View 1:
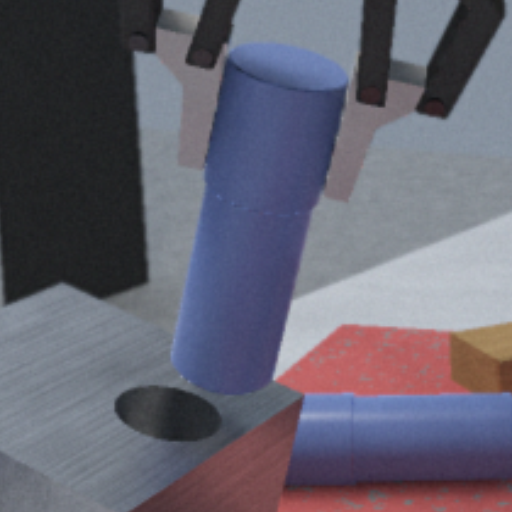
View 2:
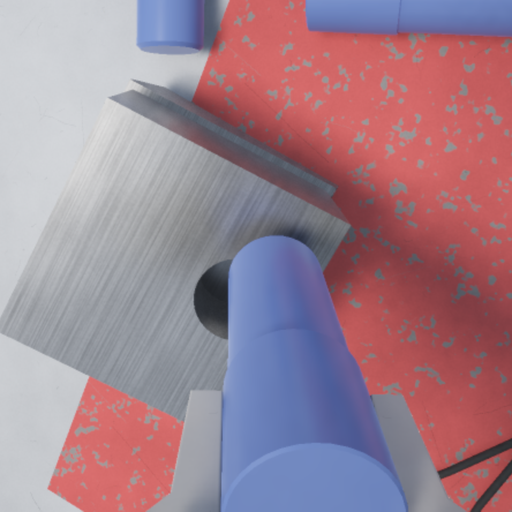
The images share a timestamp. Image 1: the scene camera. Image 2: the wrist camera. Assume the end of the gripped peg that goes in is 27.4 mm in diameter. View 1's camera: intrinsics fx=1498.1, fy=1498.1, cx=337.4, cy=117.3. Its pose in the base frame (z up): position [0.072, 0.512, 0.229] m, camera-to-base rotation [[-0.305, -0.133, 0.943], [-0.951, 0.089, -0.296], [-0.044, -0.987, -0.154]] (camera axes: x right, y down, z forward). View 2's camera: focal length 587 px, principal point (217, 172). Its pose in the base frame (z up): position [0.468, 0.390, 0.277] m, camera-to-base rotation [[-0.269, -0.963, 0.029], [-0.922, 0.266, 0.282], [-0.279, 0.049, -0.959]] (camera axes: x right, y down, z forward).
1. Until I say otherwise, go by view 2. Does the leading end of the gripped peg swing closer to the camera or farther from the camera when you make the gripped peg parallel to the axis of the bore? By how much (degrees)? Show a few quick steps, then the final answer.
If it were straight, the gripped peg would be seen about 21° from end-on
It's seen about 27° from end-on
Its rear end leans 27 - 21 = 6° farther from the camera, so its leading end points closer to the camera
So: 6 degrees farther
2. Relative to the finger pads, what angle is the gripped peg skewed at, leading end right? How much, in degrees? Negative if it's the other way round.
0
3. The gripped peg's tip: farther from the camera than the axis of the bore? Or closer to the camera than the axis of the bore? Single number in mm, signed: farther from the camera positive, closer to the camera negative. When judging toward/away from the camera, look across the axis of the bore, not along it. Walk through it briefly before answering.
View 2: leading end at (274, 276), bore at (237, 300)
View 1: leading end at (221, 368), bore at (168, 412)
Let g be the gap along the axis, d the offset away from view 2's camera, and s the offset to the right in view 2
s ≈ 12.2 mm
In view 2 it looks -6.7 mm out along the axis: 0.4 g + 0.92 d - 0.07 s = -6.7
In view 1 it looks 13.7 mm out along the axis: 0.88 g - 0.48 d + 0.05 s = 13.7
Solving: g = 9.2 mm, d = -10.4 mm
So: -10.4
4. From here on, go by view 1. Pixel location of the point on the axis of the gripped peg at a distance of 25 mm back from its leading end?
(240, 285)
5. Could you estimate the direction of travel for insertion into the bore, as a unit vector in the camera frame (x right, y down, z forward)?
[-0.22, 0.93, 0.28]
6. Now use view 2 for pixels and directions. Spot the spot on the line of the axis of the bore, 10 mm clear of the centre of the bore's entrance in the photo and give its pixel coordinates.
(237, 313)
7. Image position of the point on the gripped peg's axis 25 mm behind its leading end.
(281, 320)
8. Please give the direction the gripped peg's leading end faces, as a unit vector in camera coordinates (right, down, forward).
[0.02, -0.28, 0.96]
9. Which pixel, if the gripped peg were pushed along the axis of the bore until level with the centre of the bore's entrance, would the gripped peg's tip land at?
(272, 265)
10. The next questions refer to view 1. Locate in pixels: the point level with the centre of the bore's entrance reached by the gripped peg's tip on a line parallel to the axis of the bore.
(214, 399)
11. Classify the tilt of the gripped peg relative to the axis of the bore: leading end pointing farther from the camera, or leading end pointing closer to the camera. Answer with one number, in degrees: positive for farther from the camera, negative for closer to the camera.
5
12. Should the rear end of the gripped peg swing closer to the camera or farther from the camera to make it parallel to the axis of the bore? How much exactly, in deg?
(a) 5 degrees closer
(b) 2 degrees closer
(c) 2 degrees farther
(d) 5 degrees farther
d
